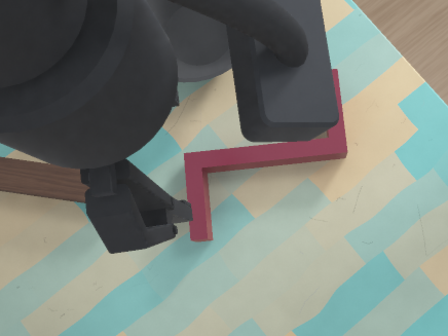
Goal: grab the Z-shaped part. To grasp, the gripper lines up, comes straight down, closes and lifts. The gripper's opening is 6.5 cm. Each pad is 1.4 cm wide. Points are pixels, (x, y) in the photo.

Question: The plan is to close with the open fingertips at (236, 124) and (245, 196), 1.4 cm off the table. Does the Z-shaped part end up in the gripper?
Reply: Yes
